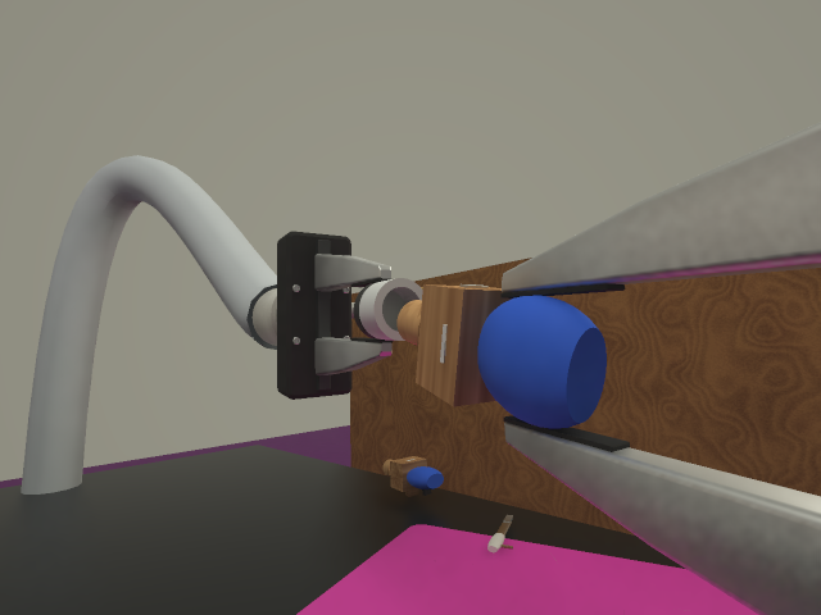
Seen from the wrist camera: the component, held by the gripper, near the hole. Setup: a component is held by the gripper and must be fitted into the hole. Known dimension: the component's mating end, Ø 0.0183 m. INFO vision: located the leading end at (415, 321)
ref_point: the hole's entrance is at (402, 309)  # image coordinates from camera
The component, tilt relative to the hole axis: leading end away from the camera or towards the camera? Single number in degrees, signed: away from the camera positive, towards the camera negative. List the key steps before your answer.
Leading end at (415, 321)
50 mm back along its center line: (495, 346)
If it were straight, that would be at (497, 320)
The difference has a component of 1.5 px towards the camera
At about 2.4 px/mm, that's 1.5 / 2.4 = 0.6 mm
Its back end leans asin(0.6 / 50) = 1° that way, so its leading end points away from the camera
Final answer: 1
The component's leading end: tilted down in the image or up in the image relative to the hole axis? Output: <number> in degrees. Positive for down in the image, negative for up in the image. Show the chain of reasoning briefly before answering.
Leading end at (415, 321)
50 mm back along its center line: (495, 346)
If it were straight, that would be at (497, 320)
The difference has a component of 26.6 px down in the image
At about 3.16 px/mm, that's 26.6 / 3.16 = 8.4 mm
Its back end leans asin(8.4 / 50) = 10° that way, so its leading end points up in the image
Final answer: -10
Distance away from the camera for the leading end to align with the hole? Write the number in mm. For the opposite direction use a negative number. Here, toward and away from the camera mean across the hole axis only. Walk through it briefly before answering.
Leading end at (415, 321), hole at (402, 309)
Gap along the axis ≈ 11.7 mm
Pushed straight in, it lands at (401, 321)
Its miss has a component of 1.4 px towards the camera
Scale that way ≈ 1.97 px/mm
Offset = 1.4 / 1.97 = 0.7 mm
Final answer: 0.7
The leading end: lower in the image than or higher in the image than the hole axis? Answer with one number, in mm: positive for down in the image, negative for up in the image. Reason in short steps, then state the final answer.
Leading end at (415, 321), hole at (402, 309)
Gap along the axis ≈ 11.7 mm
Pushed straight in, it lands at (401, 321)
Its miss has a component of 12.0 px down in the image
Scale that way ≈ 2.26 px/mm
Offset = 12.0 / 2.26 = 5.3 mm
Final answer: 5.3
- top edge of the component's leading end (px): (416, 300)
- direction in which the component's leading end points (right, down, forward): [-0.50, -0.13, 0.86]
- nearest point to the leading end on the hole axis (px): (416, 308)
